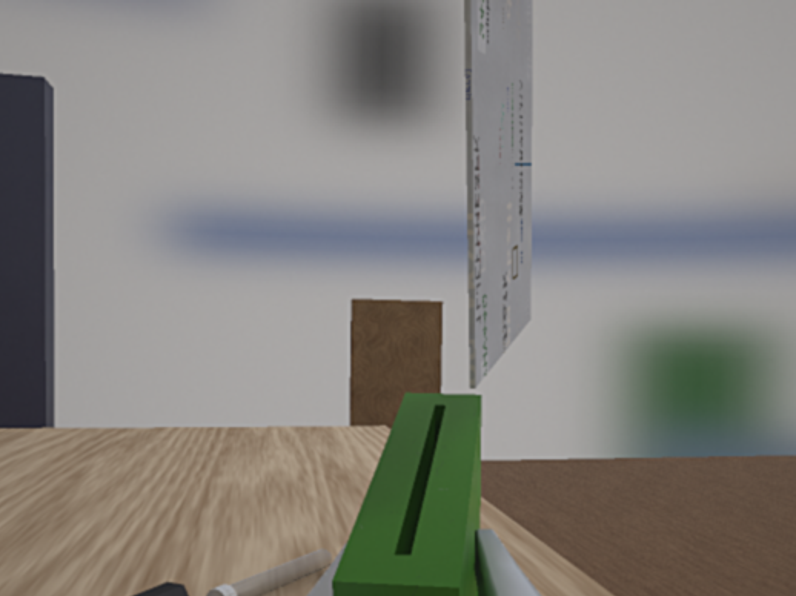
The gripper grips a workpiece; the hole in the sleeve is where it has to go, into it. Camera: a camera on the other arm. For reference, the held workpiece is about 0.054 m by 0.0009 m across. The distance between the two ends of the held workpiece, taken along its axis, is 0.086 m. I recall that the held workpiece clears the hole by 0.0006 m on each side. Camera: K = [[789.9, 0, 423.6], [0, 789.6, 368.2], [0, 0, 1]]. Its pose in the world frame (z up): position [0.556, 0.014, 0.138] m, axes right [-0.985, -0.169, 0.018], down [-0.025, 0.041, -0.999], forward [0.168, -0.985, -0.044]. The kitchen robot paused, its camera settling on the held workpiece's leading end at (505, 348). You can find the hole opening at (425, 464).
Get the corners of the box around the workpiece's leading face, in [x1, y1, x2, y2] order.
[471, 321, 530, 386]
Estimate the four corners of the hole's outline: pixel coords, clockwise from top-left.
(434, 405), (445, 405), (411, 554), (394, 553)
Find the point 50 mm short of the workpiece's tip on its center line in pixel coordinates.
(505, 47)
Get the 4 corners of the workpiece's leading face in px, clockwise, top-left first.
(525, 321), (530, 321), (477, 386), (471, 386)
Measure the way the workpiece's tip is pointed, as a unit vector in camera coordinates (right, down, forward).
[0.03, 0.97, 0.24]
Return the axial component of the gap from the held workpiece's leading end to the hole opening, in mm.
14 mm
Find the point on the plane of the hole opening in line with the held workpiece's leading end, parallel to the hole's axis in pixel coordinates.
(504, 422)
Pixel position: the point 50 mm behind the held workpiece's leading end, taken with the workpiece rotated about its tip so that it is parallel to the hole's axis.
(511, 44)
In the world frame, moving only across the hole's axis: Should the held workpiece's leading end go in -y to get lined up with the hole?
no
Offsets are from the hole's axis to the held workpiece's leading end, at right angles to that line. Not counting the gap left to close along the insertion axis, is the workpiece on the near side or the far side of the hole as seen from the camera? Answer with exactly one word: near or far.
far
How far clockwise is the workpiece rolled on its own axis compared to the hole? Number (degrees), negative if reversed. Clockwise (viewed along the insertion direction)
+10
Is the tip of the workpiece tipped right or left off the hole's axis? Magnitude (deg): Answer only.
right, 1°
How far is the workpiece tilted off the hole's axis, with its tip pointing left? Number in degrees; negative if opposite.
-1
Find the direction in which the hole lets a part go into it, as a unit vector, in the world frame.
[0.01, -0.26, -0.96]
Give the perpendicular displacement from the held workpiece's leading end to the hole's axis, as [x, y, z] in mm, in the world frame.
[11.2, 19.4, -5.1]
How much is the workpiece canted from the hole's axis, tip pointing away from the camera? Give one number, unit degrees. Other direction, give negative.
-4
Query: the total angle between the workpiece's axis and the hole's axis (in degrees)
4°
